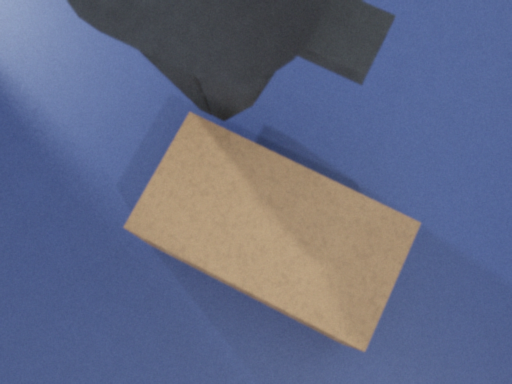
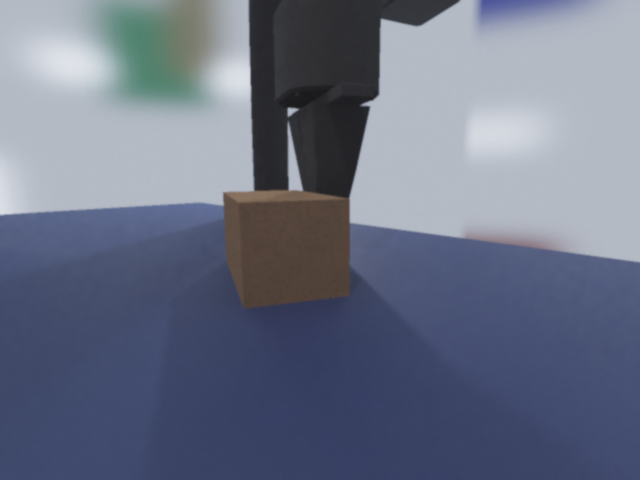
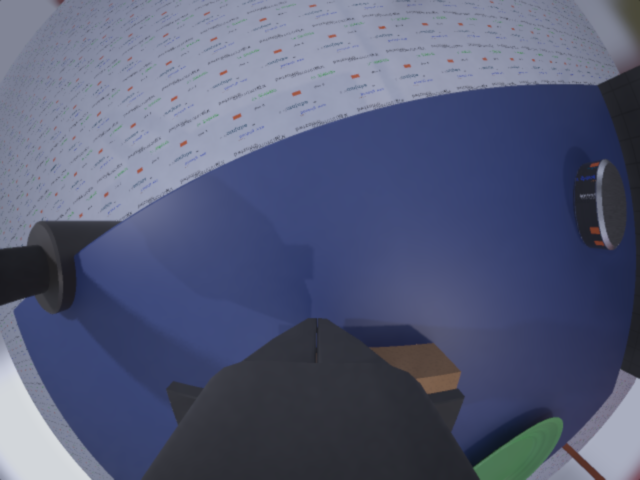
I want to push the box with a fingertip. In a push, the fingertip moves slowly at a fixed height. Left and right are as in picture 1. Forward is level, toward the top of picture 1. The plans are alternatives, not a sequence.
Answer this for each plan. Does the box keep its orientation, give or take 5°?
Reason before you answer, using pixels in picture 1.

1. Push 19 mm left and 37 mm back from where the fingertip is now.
Center of mass: (270, 234)
Path: (223, 97) to (169, 193)
Looking along the push, its line passes 39 mm right of the center of mass.
Pushing on the right turns it counterclockwise.
Answer: No

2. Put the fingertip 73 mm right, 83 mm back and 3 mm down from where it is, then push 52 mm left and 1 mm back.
Center of mass: (270, 234)
Path: (430, 325) to (279, 329)
Looking along the push, its line passes 32 mm left of the center of mass.
Pushing on the left turns it clockwise.
Answer: No

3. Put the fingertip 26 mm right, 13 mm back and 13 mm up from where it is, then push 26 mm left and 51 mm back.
Center of mass: (270, 234)
Path: (295, 116) to (217, 265)
Looking along the push, its line passes 10 mm right of the center of mass.
Pushing on the right turns it counterclockwise.
Answer: No
